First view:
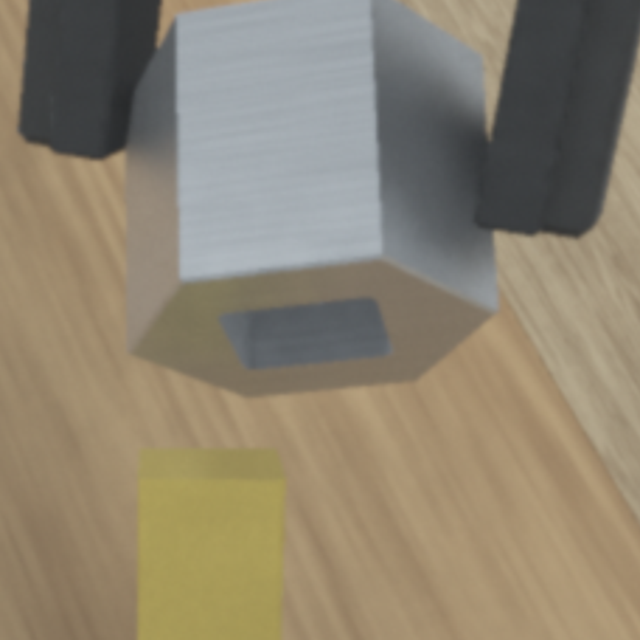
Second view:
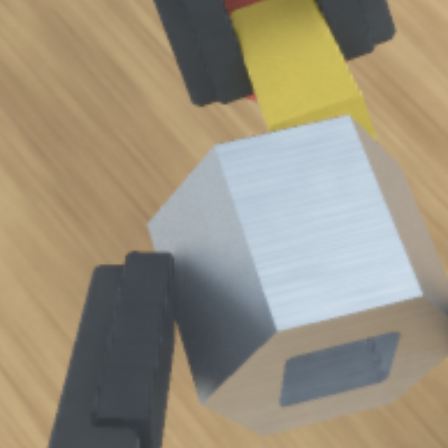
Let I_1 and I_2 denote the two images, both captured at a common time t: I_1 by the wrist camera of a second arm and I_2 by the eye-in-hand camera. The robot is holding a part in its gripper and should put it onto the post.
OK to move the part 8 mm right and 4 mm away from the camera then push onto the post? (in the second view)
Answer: Not yet. Swing the part's rear end 31 degrees toward the camera, pivoting on its leading end. Turn it 14 degrees counterclockwise, as seen from its rear end. Then make that move, and slide it straight on.
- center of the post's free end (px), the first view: (209,463)
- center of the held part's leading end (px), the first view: (307,335)
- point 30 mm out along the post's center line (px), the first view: (215,114)
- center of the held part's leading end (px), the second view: (274,192)
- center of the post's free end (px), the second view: (328,152)
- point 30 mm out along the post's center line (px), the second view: (378,275)
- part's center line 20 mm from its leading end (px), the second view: (327,340)
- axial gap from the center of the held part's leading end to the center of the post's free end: 12 mm
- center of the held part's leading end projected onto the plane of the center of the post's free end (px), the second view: (260,147)
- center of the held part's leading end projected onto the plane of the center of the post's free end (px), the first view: (303,473)
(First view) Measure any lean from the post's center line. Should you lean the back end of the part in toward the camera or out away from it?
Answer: toward
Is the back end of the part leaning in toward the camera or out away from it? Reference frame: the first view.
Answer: away
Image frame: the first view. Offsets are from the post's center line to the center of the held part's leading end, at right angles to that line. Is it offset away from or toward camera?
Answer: Toward
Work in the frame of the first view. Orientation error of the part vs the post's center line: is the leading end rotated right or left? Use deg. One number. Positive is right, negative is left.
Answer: 3
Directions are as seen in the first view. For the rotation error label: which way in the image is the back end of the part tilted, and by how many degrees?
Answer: Left, 3°
